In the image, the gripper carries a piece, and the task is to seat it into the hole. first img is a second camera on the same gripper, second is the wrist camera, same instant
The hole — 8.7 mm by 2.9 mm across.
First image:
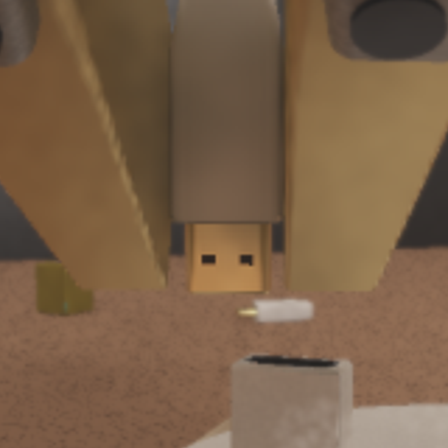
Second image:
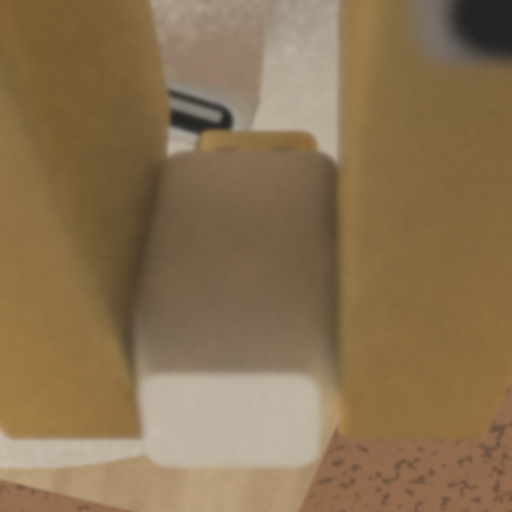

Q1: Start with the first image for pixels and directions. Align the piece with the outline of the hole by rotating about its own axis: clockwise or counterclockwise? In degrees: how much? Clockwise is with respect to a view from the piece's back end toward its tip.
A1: clockwise, 18.9°
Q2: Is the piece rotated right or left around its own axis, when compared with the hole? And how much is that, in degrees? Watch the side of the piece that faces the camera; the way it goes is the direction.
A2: right, 18.9°
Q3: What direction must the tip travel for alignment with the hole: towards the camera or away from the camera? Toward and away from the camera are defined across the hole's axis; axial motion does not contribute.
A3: away
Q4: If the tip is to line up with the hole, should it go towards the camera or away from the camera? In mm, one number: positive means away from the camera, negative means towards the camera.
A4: 0.6
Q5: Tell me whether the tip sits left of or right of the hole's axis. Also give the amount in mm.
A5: left, 6.2 mm
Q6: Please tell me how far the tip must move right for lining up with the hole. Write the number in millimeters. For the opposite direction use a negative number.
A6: 6.2
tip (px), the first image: (228, 292)
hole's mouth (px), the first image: (292, 361)
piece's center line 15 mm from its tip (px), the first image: (227, 137)
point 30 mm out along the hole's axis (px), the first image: (292, 56)
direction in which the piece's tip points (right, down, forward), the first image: [0.00, 1.00, 0.09]
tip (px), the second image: (256, 145)
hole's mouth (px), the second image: (175, 109)
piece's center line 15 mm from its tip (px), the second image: (245, 267)
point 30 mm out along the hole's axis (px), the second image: (122, 360)
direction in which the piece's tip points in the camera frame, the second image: [0.00, -0.61, 0.79]
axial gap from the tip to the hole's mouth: 7.0 mm
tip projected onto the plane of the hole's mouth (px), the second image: (261, 99)
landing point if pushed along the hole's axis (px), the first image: (229, 363)
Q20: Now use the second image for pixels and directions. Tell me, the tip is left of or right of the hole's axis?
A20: right
